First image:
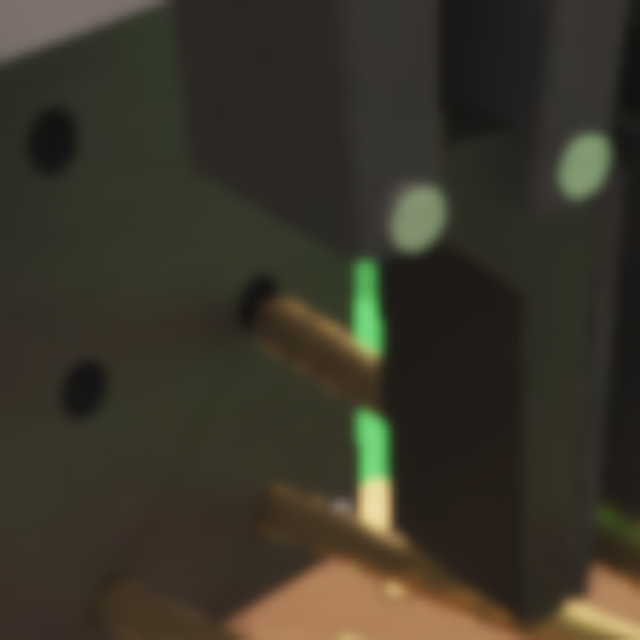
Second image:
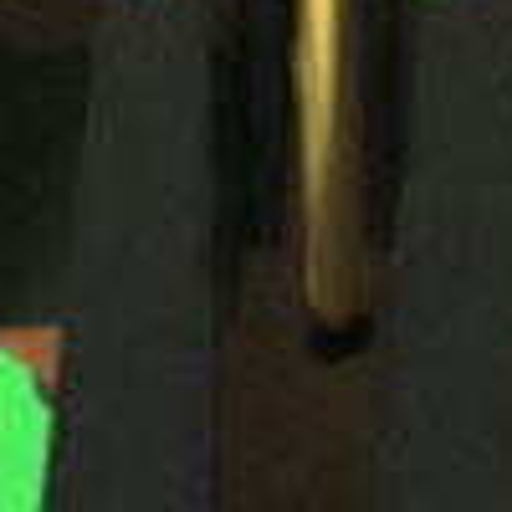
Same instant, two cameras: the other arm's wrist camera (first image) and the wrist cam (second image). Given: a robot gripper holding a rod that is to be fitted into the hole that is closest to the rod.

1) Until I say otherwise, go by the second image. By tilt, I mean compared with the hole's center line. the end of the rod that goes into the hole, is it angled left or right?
left
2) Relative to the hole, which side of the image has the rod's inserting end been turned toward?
Left
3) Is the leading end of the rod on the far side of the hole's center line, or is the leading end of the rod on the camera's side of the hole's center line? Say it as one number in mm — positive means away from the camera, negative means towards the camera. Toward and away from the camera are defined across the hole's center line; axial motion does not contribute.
1.1
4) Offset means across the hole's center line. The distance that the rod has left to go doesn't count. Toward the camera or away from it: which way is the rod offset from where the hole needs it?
Away
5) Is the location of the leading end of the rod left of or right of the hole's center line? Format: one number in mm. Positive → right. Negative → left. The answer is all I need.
0.3
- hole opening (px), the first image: (258, 303)
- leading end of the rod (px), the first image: (261, 314)
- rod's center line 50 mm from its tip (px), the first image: (553, 499)
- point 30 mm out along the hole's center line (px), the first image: (473, 372)
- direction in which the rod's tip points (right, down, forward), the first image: [-0.50, -0.52, 0.69]
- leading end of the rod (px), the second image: (339, 318)
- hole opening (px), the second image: (339, 332)
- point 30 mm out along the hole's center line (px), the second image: (254, 66)
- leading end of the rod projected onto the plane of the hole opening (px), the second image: (340, 322)
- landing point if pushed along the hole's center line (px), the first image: (259, 313)
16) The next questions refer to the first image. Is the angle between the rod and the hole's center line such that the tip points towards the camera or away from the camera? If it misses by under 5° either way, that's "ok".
away
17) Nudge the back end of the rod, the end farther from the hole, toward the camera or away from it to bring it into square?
Away from it
